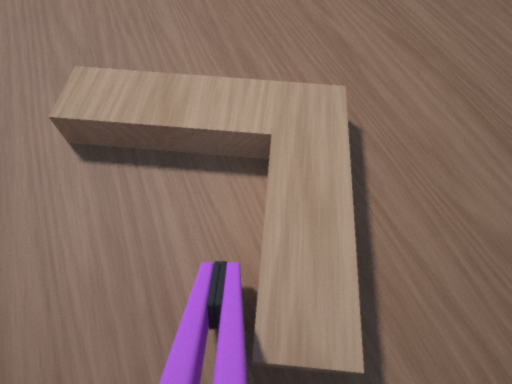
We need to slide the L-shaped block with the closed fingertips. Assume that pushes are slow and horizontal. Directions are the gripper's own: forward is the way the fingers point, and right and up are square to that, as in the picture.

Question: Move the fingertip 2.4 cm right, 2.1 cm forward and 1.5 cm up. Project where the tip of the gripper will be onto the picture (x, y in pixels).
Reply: [288, 203]

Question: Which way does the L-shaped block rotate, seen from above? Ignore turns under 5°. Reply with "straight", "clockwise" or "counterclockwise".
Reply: counterclockwise
